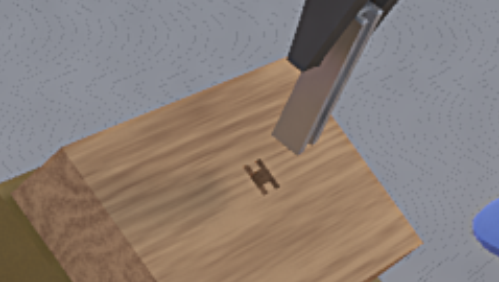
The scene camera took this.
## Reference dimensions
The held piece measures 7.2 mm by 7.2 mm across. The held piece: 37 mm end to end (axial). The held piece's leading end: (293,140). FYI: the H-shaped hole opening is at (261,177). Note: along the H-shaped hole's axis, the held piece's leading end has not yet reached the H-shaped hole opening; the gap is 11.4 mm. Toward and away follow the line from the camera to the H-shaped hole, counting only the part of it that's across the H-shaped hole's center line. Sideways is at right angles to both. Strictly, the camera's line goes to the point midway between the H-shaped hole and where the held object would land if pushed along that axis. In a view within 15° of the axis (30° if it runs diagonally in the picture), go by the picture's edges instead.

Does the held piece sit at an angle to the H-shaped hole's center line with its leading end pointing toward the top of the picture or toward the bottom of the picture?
Down

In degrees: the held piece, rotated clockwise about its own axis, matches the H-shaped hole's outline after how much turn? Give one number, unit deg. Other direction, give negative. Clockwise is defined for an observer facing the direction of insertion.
2

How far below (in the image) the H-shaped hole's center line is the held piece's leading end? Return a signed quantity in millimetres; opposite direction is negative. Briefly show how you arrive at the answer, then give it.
Leading end at (293,140), H-shaped hole at (261,177)
Gap along the axis ≈ 11.4 mm
Pushed straight in, it lands at (257,170)
Its miss has a component of 8.2 px toward the top of the picture
Scale that way ≈ 4.79 px/mm
Offset = 8.2 / 4.79 = 1.7 mm
=> -1.7

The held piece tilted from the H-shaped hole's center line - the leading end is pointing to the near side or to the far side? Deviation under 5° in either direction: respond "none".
Far side

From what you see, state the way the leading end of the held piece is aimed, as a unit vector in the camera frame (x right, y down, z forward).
[-0.32, 0.62, 0.72]

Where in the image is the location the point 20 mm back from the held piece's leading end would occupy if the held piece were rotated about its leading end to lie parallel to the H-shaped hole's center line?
(359,84)
